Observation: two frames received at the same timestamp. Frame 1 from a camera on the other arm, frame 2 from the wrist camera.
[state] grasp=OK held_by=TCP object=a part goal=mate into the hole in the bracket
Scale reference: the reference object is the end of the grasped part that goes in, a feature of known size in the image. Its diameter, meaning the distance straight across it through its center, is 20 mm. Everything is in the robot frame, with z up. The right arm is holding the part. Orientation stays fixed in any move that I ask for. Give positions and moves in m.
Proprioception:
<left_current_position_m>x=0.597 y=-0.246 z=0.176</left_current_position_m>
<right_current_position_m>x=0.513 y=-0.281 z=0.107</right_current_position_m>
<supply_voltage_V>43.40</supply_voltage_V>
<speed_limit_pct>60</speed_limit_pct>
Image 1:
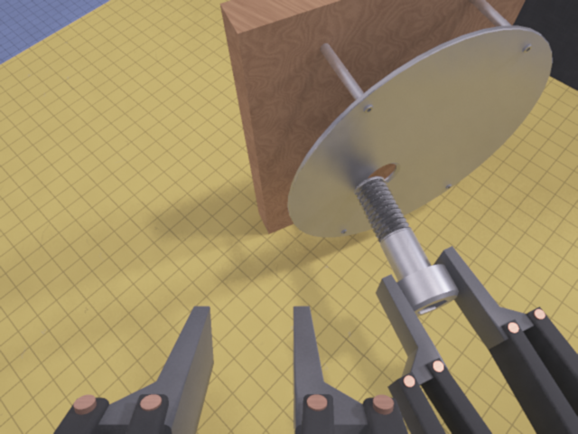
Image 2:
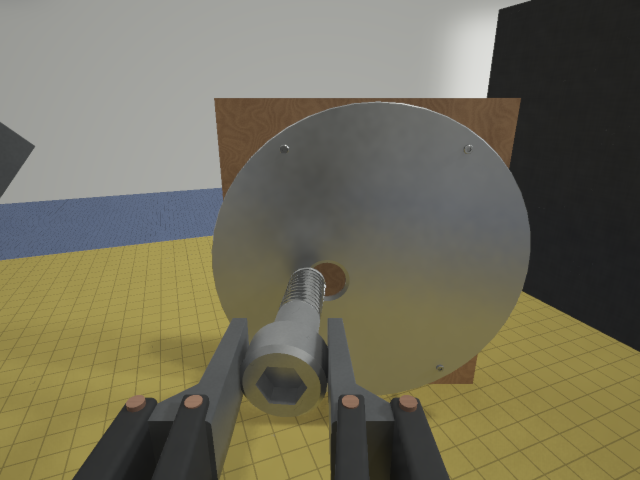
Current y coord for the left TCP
-0.246
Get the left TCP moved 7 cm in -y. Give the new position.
x=0.597 y=-0.316 z=0.176
